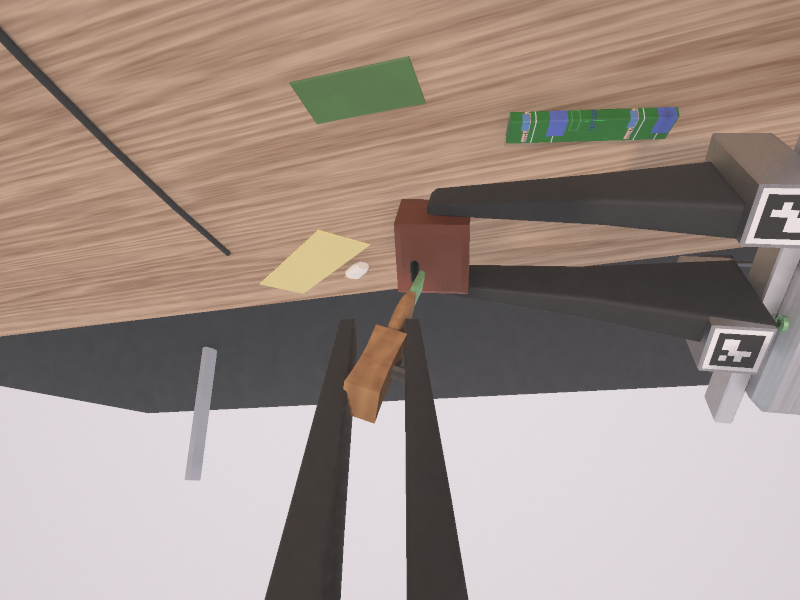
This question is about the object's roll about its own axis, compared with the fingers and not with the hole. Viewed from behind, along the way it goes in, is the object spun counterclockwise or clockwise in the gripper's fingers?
clockwise
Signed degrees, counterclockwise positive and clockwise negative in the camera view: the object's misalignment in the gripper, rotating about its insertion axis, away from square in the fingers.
-8°
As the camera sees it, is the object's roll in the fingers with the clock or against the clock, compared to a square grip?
with the clock
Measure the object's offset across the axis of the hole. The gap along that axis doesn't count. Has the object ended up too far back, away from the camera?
No
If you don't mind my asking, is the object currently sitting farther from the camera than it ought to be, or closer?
closer
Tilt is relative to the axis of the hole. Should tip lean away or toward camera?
away
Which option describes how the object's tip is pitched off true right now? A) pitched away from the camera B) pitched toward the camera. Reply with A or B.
B
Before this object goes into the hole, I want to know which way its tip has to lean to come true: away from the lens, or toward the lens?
Away from the lens
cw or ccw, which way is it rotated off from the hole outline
cw
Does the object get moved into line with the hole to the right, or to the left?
left
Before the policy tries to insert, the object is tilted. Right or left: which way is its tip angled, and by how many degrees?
Right, 9 degrees
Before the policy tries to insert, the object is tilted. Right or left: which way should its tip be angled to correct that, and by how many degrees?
Left, 9 degrees
